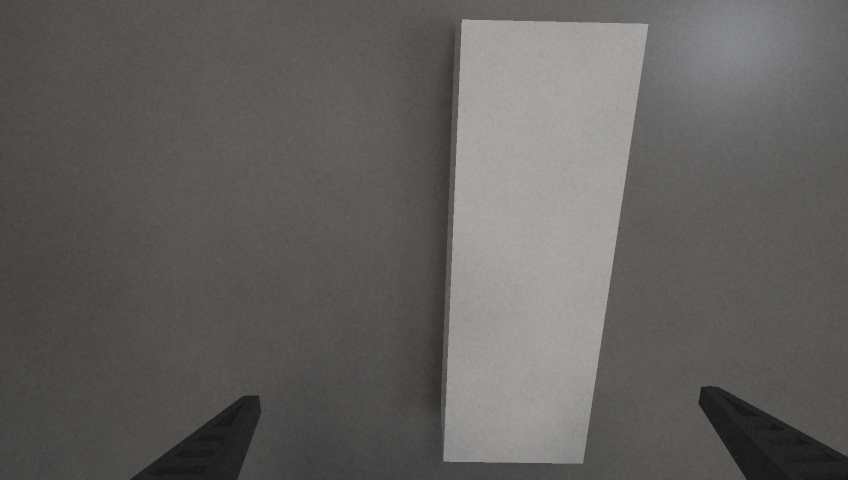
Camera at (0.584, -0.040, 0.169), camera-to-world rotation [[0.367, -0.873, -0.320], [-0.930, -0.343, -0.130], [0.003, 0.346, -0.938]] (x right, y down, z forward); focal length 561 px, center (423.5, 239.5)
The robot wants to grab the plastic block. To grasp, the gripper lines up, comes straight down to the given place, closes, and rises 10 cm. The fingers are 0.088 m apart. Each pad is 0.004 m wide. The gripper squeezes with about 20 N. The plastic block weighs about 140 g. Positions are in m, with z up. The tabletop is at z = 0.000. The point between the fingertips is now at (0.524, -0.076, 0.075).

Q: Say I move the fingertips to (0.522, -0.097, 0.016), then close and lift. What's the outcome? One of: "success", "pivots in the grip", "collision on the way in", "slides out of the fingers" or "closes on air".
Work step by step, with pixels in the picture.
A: Open fingertips: (376, 309) and (666, 303)
Their height above the table: 0.016 m
Way in: clear.
The fingers overlap it by 0.010 m from their tips.
Width at the pads: 0.044 m
Once gripped, the pads press on it head-on.
Weight: about 140 g
Center of mass: (523, 256), 0.015 m horizontally from the middle of where it's gripped
The pads can hold that.
Answer: success
